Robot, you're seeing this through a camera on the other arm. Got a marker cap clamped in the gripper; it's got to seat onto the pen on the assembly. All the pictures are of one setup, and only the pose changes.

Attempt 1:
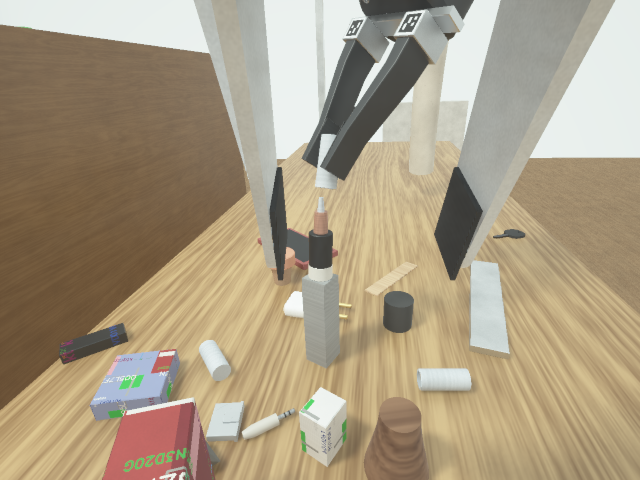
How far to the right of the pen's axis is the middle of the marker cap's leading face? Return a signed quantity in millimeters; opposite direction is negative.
+3.2
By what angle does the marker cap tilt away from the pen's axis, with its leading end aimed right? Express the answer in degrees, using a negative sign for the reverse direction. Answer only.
-6.8
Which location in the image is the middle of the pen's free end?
(321, 197)
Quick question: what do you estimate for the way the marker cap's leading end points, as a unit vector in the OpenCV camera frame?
[-0.13, 0.98, 0.14]

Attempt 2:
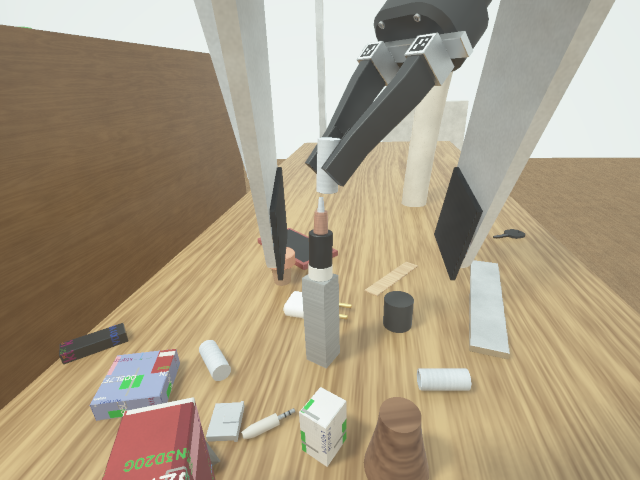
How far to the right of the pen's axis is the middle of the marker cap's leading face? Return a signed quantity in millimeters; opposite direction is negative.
+4.3
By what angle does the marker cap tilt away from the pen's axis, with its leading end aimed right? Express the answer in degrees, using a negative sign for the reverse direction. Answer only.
-1.2
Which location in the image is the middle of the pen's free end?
(321, 197)
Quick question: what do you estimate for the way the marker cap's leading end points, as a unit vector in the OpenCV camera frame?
[-0.03, 0.92, 0.38]

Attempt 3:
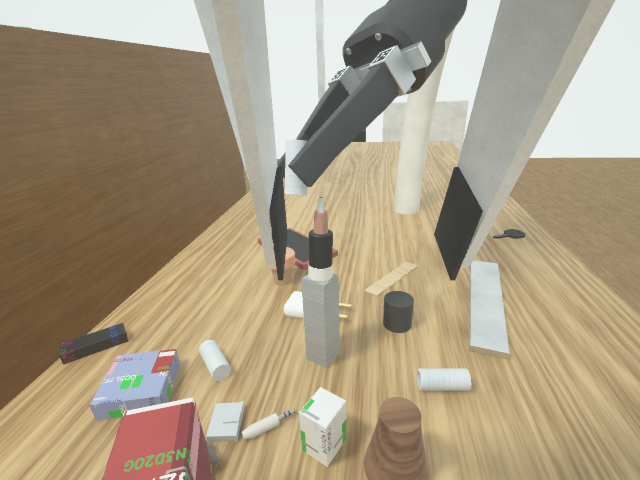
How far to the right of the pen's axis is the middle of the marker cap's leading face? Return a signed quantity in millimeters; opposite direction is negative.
-18.1
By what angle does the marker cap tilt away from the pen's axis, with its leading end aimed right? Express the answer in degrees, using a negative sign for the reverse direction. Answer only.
-1.9
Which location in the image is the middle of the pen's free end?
(321, 197)
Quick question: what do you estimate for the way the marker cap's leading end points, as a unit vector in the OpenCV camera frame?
[-0.03, 0.99, 0.14]

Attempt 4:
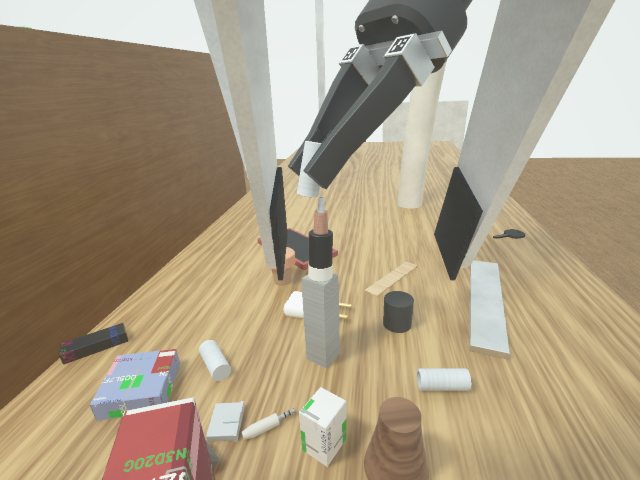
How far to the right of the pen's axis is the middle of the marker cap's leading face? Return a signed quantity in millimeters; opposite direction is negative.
-9.9
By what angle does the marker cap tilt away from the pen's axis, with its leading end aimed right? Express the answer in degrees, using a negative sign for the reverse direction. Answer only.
-9.7
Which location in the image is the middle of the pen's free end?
(321, 197)
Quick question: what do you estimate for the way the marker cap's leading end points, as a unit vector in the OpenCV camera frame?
[-0.17, 0.94, 0.30]

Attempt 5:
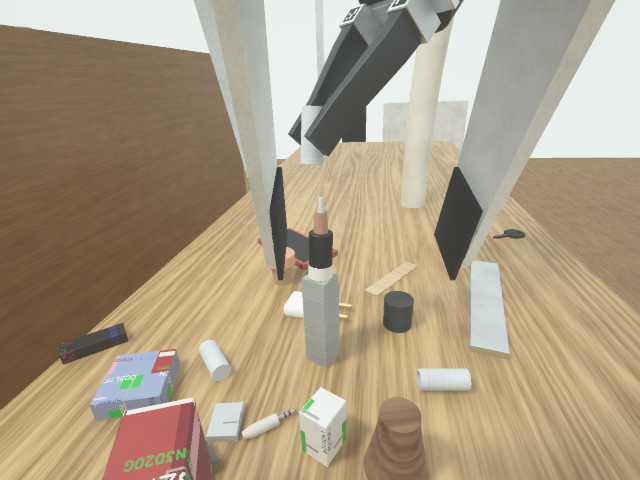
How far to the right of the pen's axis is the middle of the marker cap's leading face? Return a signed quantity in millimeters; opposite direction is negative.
-6.7
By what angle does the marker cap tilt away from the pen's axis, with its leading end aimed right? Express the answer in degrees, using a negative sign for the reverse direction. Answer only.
-2.0
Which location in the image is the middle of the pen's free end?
(321, 197)
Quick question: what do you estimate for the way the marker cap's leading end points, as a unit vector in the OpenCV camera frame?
[-0.04, 0.95, 0.31]

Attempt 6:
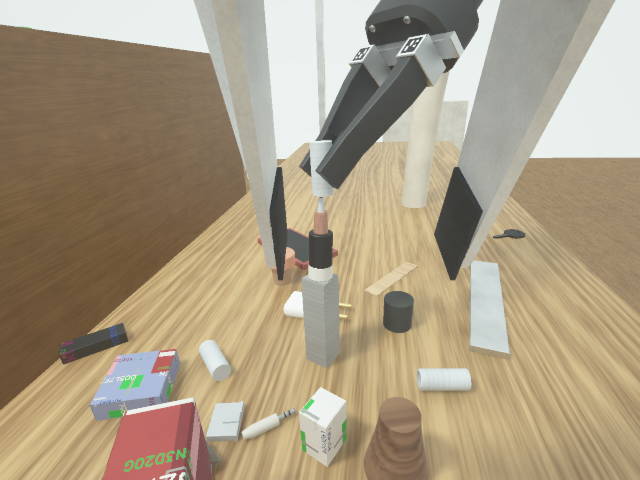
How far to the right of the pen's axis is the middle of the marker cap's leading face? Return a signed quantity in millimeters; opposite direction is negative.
+1.6
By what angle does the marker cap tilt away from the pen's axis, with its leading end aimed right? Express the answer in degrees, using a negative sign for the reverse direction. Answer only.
+3.4
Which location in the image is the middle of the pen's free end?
(321, 197)
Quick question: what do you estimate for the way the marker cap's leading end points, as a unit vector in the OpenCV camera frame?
[0.05, 0.94, 0.34]

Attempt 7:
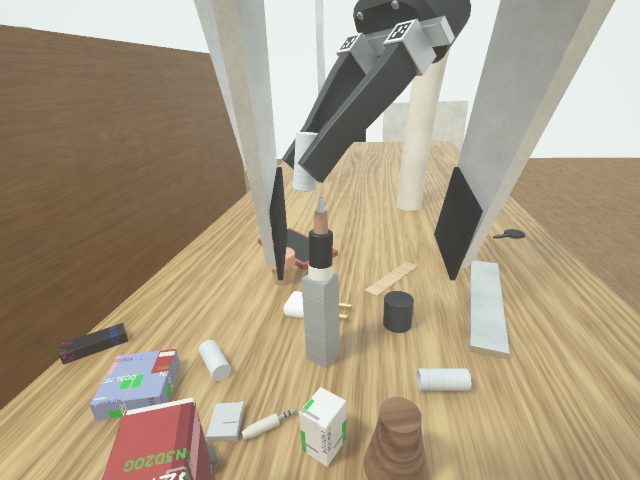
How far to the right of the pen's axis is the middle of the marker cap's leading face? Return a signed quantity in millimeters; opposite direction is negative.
-11.9
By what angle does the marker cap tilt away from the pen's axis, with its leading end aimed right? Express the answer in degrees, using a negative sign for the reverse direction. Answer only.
-4.3
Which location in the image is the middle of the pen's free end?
(321, 197)
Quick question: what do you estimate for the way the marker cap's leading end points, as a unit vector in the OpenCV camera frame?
[-0.08, 0.93, 0.37]

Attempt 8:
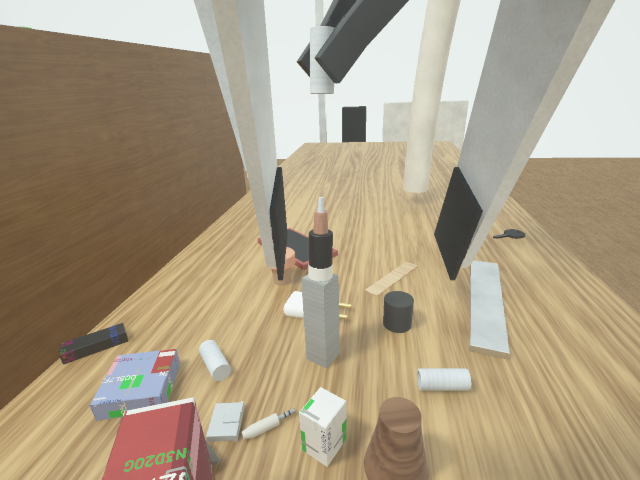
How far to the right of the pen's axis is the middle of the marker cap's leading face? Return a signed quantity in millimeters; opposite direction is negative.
0.0
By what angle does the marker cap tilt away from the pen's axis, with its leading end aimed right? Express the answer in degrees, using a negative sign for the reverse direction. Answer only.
0.0
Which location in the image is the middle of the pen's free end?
(321, 197)
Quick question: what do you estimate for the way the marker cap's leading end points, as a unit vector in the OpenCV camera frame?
[-0.01, 0.93, 0.36]
